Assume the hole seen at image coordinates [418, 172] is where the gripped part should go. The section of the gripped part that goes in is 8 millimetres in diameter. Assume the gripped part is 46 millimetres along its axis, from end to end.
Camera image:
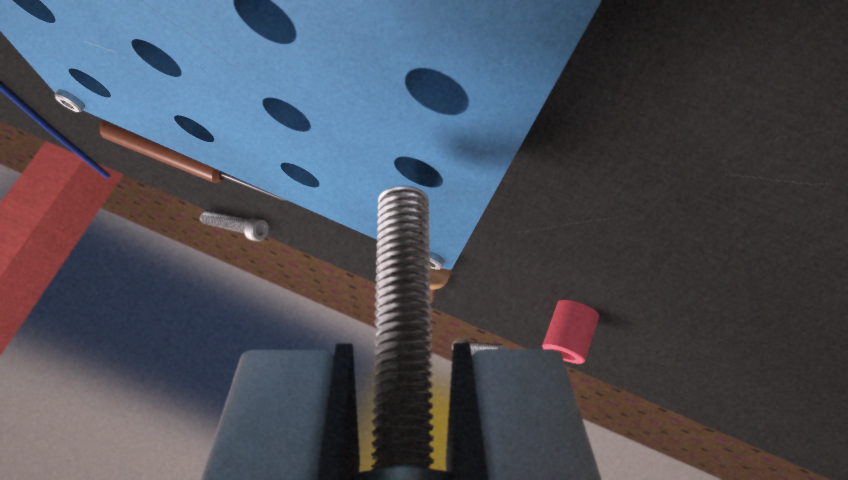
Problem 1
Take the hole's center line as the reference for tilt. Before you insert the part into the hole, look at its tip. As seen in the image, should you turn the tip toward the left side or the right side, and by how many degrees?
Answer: The right side, 21.0 degrees

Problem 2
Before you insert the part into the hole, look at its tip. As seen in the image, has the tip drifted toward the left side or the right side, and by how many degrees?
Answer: The left side, 21.0 degrees

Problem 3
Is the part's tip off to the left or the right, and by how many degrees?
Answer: The left, 21.0°

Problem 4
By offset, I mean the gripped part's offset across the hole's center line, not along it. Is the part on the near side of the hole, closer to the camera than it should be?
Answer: Yes

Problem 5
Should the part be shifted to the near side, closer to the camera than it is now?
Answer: No

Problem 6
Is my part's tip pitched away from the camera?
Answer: Yes.

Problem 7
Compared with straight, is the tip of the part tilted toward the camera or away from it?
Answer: The tip is tilted 14.1° away from the camera.
